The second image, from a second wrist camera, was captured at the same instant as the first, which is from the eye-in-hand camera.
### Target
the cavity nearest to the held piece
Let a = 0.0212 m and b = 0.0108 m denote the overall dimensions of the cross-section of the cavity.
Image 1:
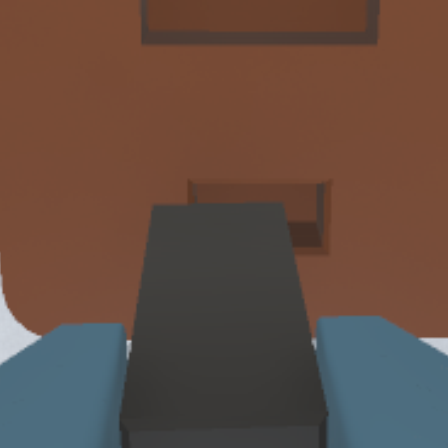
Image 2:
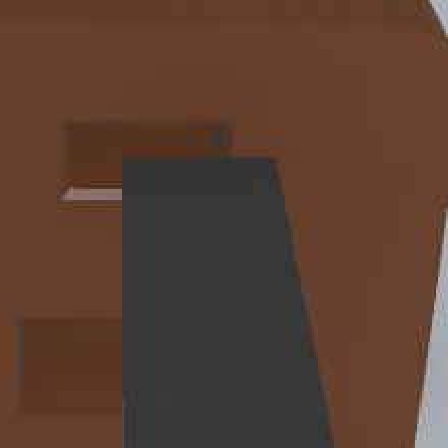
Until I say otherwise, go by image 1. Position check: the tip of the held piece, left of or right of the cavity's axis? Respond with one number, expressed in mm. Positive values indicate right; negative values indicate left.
-6.6
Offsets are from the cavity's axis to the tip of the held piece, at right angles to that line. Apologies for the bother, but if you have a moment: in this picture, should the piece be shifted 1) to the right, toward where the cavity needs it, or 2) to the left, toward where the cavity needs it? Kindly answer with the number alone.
1
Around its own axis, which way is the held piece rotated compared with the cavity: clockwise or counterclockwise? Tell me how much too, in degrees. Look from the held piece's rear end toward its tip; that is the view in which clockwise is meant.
1 deg counterclockwise
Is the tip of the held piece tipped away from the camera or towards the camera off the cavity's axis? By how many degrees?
1 deg towards
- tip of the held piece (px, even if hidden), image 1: (218, 231)
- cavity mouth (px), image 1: (259, 217)
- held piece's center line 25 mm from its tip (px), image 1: (220, 288)
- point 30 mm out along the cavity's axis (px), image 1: (266, 280)
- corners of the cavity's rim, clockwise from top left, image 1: (193, 184), (325, 184), (323, 249), (195, 249)
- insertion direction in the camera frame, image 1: [-0.04, -0.43, 0.90]
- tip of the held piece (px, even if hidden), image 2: (197, 184)
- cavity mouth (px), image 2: (146, 161)
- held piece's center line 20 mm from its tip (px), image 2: (206, 279)
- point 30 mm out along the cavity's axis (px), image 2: (154, 306)
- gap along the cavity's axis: 6.1 mm
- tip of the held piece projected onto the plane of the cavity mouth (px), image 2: (194, 158)
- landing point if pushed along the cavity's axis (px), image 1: (218, 220)
